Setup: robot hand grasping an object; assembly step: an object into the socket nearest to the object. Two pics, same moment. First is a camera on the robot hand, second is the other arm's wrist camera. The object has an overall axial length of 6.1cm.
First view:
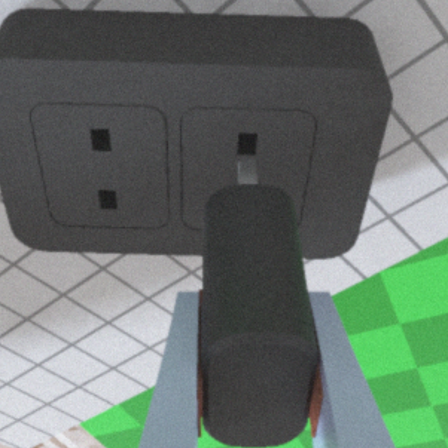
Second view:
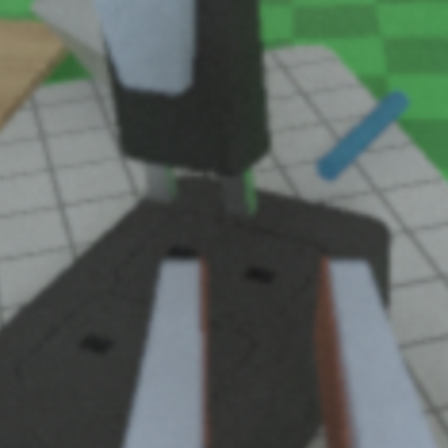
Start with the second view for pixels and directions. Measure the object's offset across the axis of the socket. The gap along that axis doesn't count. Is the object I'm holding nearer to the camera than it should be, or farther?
It's farther than it should be.
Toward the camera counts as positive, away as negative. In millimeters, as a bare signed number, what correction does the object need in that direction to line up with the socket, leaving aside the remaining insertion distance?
2
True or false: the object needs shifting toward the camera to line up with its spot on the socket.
True
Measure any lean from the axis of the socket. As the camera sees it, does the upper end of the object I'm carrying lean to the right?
No
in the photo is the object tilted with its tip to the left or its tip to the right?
right
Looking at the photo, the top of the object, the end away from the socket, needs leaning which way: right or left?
right
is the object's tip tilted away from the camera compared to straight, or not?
no
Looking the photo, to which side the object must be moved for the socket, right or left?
Right
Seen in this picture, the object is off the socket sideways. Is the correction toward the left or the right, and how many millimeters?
Toward the right, 4 mm
